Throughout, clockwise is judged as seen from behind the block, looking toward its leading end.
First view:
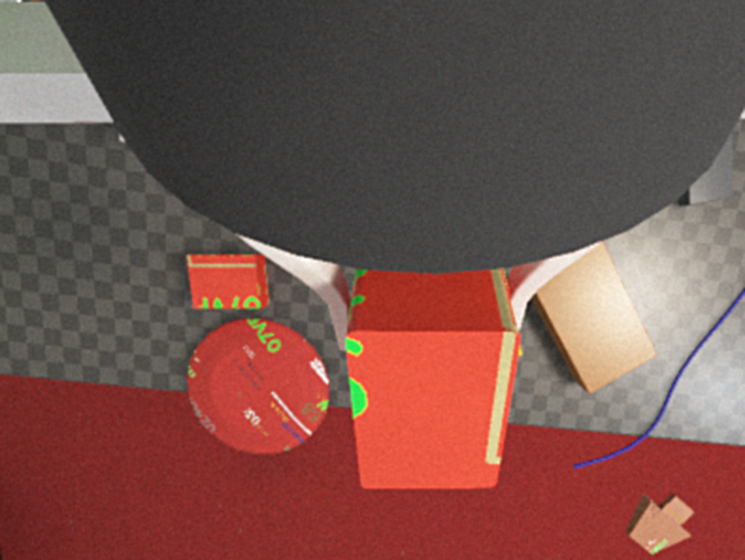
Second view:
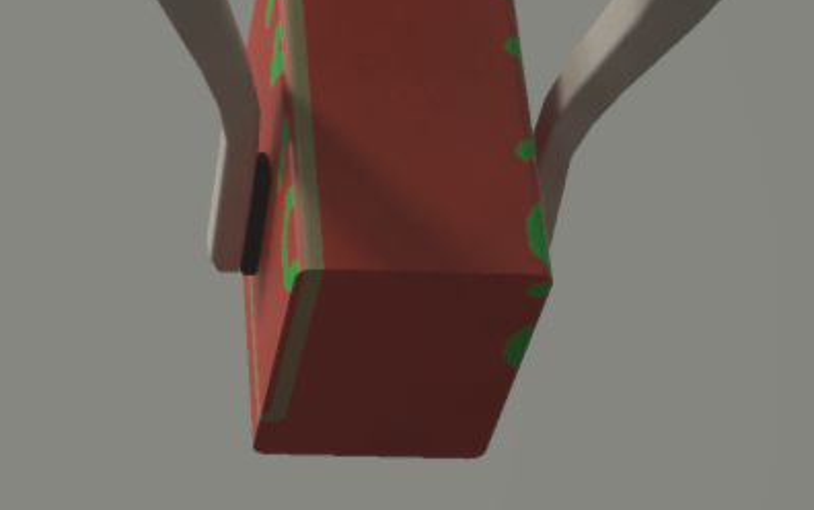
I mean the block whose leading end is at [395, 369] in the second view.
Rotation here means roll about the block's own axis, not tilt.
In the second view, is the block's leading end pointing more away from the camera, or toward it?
toward
